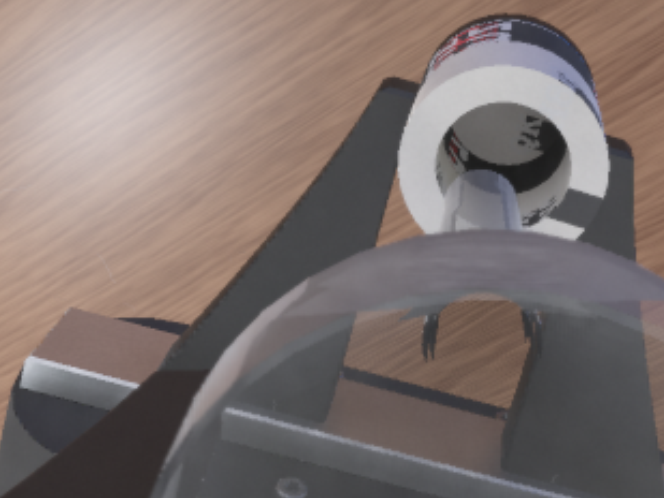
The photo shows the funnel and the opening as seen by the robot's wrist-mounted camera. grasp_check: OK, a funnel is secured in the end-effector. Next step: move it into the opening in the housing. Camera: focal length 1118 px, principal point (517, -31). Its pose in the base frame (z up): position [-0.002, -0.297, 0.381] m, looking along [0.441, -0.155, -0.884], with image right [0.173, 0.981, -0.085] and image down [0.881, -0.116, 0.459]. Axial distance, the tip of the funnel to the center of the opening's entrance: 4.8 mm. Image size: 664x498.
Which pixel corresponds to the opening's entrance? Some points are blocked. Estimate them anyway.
(503, 167)
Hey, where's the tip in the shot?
(480, 204)
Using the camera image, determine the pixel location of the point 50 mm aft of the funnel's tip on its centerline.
(482, 400)
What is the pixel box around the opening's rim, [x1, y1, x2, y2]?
[435, 102, 571, 231]
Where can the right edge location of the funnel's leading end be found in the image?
(516, 206)
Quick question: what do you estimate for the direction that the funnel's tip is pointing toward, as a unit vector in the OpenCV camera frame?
[-0.04, -0.16, 0.99]
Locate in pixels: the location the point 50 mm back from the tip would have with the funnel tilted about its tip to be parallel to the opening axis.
(457, 409)
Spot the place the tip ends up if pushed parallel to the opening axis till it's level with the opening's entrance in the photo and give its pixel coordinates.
(482, 191)
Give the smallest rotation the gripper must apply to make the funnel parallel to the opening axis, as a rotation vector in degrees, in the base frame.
[3, 1, 1]
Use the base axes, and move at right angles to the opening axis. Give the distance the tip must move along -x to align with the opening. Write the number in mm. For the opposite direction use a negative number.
2.8
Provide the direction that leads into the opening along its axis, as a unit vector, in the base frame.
[0.28, -0.12, -0.95]
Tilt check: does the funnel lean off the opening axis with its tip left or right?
left
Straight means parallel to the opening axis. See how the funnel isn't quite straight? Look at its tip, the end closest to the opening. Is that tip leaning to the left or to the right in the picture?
Left
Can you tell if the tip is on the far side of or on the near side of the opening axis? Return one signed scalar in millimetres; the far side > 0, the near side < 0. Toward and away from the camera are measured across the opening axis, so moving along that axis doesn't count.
3.8
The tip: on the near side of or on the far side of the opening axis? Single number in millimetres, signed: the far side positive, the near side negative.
3.8
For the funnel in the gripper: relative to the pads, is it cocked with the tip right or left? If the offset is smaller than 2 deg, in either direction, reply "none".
none
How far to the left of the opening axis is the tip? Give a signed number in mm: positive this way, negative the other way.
2.7
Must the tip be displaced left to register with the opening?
no
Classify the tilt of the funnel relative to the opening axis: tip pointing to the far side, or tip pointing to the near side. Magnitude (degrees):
far side, 1 deg
